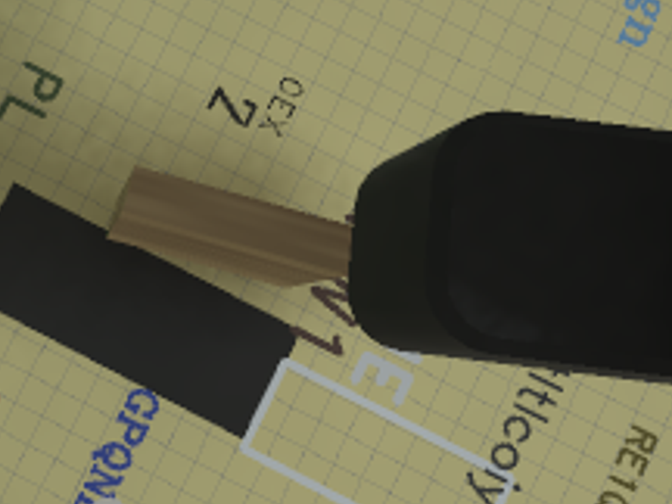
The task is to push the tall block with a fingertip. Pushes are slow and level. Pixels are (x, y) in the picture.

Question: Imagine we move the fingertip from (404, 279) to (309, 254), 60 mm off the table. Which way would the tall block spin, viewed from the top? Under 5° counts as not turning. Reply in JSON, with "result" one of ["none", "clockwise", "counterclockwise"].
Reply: {"result": "none"}
